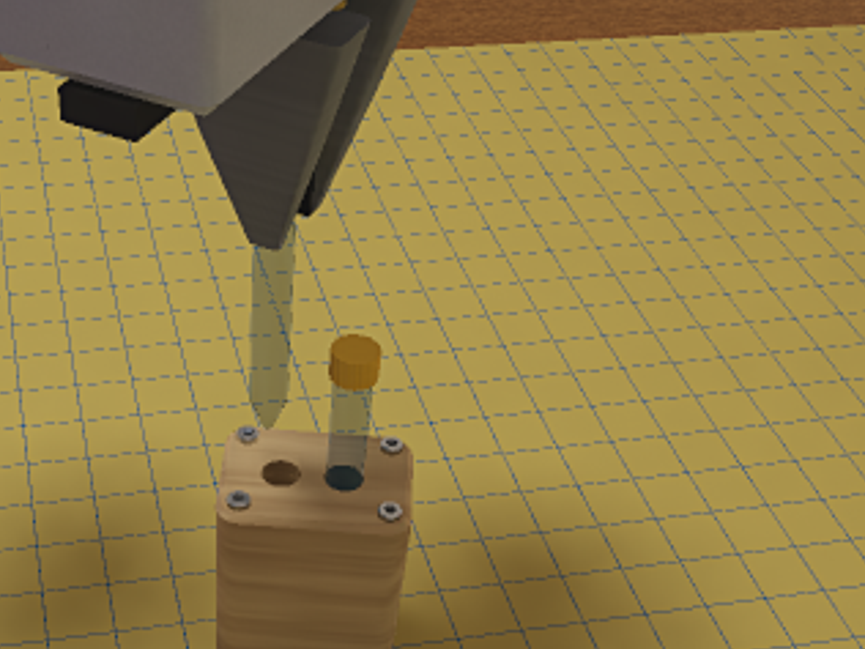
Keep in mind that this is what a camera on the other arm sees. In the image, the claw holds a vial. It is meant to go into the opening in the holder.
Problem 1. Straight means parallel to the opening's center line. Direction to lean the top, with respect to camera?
Toward the camera.

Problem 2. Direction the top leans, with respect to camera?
Away from the camera.

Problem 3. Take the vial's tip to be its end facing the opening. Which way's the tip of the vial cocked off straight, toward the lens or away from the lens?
Toward

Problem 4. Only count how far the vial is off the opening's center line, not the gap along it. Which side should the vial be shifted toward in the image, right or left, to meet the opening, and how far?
Right, 3.6 mm

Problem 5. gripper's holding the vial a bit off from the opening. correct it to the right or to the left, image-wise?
to the right

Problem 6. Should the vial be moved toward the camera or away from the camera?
toward the camera

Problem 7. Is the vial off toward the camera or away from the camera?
away from the camera
